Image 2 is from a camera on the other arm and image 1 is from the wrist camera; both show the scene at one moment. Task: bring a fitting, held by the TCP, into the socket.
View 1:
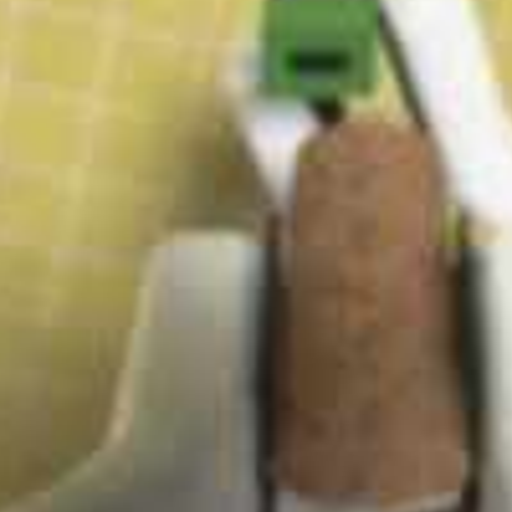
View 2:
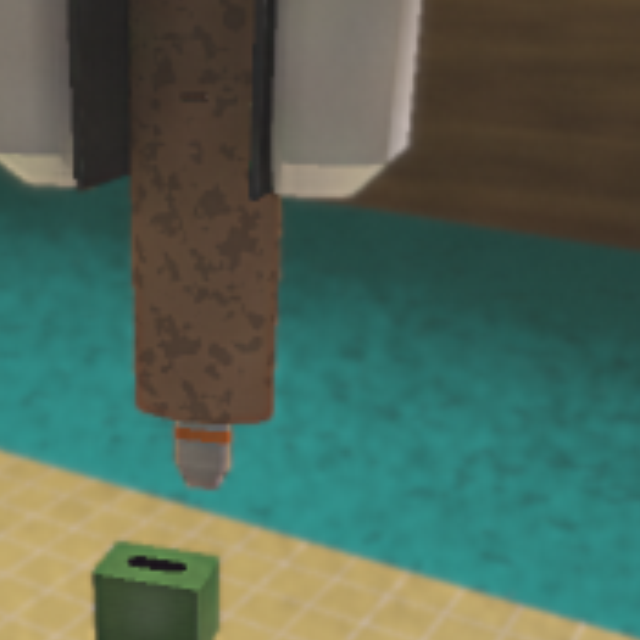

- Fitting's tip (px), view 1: (368, 115)
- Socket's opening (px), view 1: (318, 62)
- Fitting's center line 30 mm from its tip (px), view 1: (369, 374)
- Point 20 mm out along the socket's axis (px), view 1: (310, 199)
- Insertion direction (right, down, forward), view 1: [-0.02, -0.42, 0.91]
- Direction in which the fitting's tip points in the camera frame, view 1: [-0.01, -0.41, 0.91]
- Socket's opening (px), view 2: (156, 564)
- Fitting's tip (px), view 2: (202, 486)
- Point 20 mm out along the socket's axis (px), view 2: (154, 314)
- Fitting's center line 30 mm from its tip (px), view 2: (206, 40)
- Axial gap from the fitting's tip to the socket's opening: 7.5 mm
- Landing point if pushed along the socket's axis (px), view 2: (201, 574)
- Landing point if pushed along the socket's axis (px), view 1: (368, 69)
